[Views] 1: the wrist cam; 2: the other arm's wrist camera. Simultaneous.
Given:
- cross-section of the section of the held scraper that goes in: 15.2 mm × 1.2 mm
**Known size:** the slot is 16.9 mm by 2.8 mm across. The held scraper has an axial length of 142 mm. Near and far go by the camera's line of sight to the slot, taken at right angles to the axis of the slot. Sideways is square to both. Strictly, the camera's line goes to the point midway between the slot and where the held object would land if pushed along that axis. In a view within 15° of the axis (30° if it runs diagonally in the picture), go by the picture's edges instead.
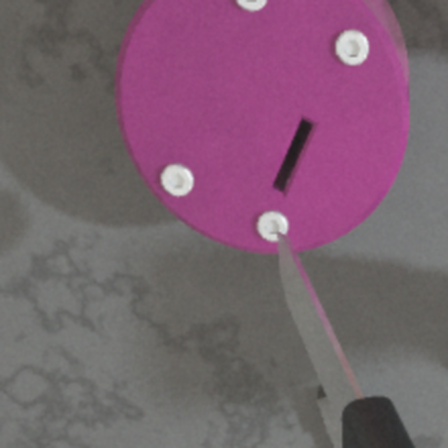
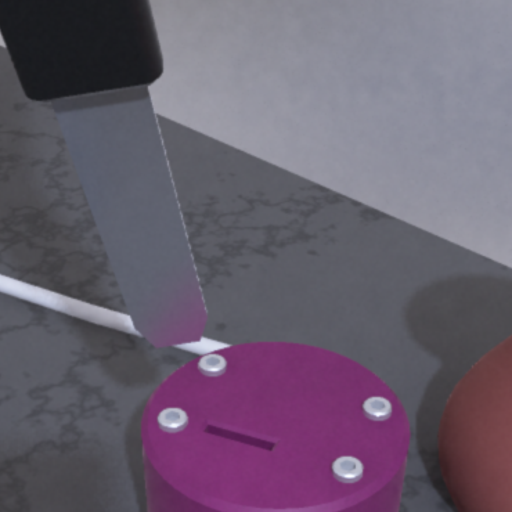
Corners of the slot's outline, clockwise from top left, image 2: [208, 421], [275, 440], [271, 448], [203, 428]
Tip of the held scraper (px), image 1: [279, 252]
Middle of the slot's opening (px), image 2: [239, 434]
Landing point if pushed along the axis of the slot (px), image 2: [182, 434]
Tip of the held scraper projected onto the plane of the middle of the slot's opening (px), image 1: [291, 215]
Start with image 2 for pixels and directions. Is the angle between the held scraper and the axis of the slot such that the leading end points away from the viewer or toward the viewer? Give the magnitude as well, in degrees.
17° away
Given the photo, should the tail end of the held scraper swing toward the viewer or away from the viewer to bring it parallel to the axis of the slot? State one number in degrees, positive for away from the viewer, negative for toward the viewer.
17
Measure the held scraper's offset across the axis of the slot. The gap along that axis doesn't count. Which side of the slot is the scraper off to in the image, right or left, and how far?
Left, 13.0 mm
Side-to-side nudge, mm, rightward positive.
13.0 mm
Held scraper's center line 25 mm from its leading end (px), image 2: [153, 266]
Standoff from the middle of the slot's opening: 25.7 mm
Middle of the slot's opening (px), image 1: [291, 157]
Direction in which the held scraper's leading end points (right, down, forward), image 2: [0.10, 0.52, 0.85]
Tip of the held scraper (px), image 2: [178, 343]
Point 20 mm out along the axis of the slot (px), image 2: [239, 365]
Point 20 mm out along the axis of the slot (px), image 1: [283, 182]
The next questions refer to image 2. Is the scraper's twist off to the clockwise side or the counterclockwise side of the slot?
counterclockwise
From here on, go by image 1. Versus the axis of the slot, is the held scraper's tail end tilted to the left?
No
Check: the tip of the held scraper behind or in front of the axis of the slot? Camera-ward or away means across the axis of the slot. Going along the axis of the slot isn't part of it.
Behind
